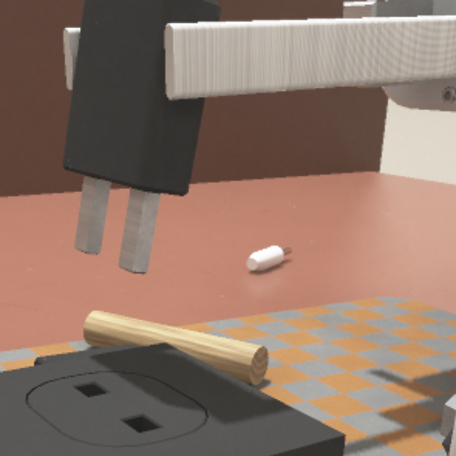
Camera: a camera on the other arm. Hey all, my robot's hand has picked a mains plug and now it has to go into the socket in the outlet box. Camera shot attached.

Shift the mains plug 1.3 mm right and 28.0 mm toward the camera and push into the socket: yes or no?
No. Tilt the mains plug's upper end 9° left and 5° toward the camera, pivoting on its tip. Then make that move, and slide it straight in.
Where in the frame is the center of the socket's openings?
[115, 405]
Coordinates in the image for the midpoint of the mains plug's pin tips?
[108, 261]
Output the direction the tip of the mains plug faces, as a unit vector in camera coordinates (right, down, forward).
[-0.17, 0.94, 0.30]
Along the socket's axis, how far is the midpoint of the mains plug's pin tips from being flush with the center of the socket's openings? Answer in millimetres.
25.0 mm
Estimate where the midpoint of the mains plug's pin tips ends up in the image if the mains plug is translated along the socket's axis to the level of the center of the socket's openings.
[109, 361]
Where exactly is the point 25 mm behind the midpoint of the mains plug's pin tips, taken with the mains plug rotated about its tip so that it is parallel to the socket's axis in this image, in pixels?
[108, 149]
